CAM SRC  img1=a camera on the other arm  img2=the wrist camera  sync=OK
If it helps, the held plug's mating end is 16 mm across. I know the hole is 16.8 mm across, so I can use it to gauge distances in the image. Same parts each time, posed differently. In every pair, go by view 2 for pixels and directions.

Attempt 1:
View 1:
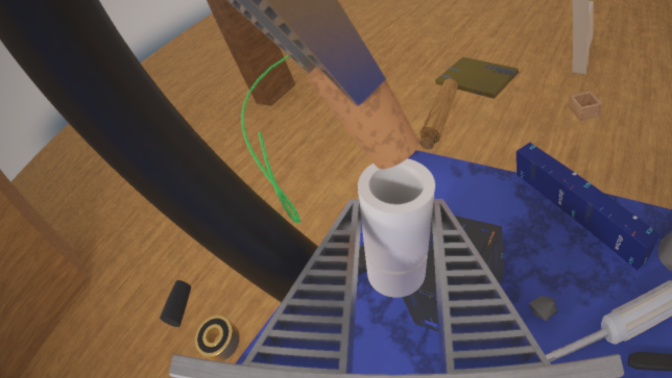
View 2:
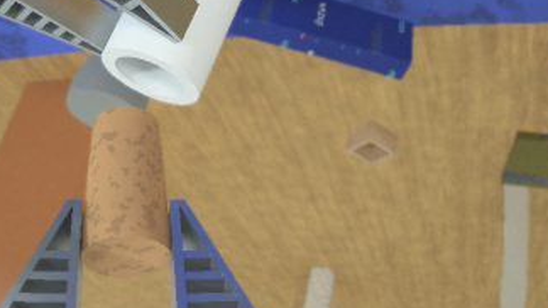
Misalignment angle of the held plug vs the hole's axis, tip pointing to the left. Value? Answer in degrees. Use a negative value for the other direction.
19

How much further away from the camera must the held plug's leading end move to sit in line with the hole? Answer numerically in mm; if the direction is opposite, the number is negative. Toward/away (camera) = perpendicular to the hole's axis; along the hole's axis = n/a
-0.1

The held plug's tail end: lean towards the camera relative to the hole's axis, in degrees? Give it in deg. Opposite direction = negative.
26
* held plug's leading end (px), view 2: (125, 127)
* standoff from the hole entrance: 12.8 mm

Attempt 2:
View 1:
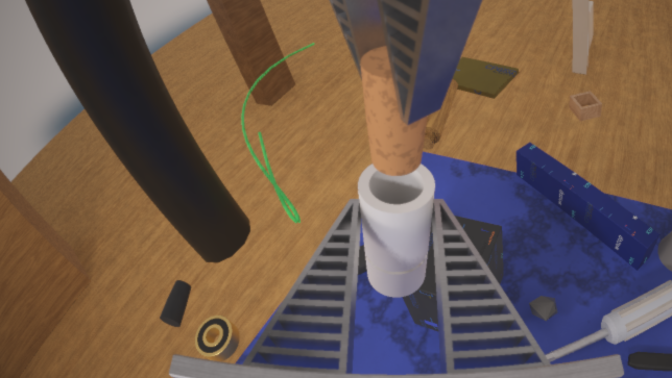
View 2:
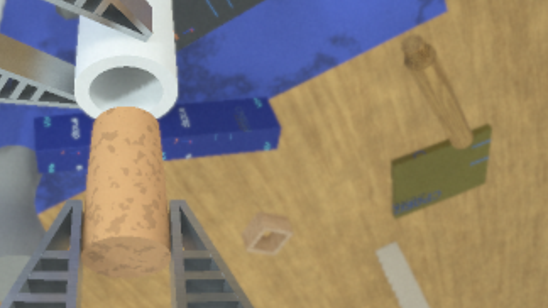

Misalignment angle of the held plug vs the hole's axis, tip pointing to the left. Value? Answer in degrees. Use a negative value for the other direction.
0

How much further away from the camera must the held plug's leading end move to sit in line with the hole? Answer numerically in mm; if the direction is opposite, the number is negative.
0.0

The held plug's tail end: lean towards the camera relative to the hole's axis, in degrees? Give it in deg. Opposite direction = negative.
0
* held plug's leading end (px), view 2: (125, 127)
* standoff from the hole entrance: 10.3 mm

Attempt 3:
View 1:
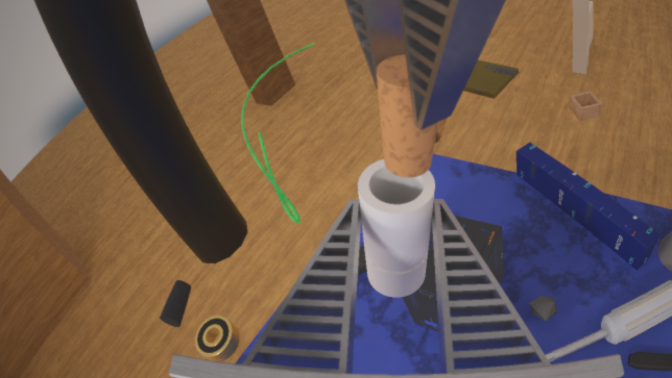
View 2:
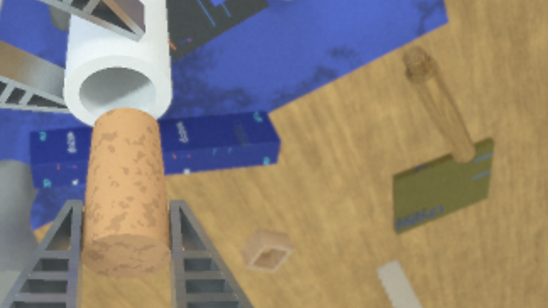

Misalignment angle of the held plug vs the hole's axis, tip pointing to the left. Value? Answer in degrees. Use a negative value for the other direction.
0

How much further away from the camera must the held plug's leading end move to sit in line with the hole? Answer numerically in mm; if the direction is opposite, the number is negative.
-5.1

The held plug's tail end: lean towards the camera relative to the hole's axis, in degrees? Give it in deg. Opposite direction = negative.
0
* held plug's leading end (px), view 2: (125, 129)
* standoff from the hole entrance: 5.5 mm
